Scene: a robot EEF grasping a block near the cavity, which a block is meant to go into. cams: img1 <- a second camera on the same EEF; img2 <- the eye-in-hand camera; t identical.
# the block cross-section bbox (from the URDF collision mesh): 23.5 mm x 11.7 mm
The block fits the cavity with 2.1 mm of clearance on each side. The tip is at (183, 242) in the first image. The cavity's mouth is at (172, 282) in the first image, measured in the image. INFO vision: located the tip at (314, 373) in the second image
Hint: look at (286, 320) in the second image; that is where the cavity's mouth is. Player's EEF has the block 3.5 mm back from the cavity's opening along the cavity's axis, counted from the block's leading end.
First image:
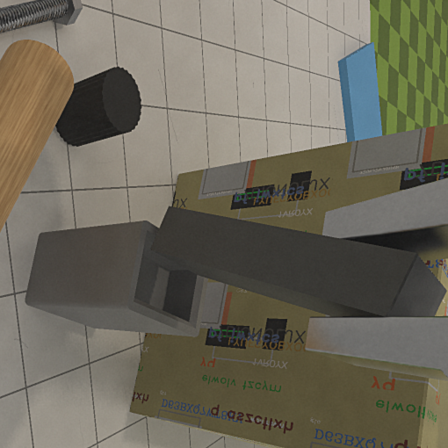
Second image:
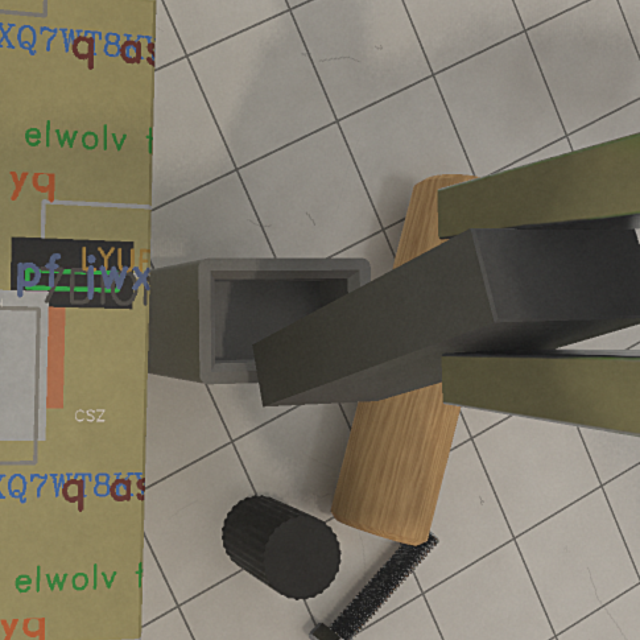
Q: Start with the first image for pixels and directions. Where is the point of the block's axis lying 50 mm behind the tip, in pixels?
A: (392, 295)
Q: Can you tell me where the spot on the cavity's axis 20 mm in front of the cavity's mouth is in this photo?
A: (244, 282)
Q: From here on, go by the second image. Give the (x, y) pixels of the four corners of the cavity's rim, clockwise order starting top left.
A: (218, 278), (352, 277), (353, 360), (218, 363)
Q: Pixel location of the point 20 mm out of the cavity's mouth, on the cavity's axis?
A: (351, 319)
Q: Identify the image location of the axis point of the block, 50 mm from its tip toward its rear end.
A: (537, 284)
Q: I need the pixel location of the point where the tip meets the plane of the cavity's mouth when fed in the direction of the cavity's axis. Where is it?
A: (303, 372)
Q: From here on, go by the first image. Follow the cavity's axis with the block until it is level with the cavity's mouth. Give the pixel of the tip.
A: (172, 243)
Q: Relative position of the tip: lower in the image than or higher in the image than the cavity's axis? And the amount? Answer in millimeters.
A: higher, 11 mm
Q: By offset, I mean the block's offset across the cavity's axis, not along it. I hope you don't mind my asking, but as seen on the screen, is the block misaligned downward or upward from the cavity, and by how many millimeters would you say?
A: Upward, 11 mm
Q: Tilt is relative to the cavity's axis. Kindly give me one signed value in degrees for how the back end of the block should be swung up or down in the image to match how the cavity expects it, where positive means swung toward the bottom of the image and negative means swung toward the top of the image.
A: -15°
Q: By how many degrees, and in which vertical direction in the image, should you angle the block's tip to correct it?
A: 15° down
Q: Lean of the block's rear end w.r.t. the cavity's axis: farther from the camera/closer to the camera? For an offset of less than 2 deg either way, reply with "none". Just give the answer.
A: closer
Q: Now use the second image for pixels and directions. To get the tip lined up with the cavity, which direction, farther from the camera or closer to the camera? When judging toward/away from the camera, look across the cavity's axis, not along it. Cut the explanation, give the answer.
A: closer
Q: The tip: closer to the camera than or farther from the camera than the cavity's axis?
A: farther
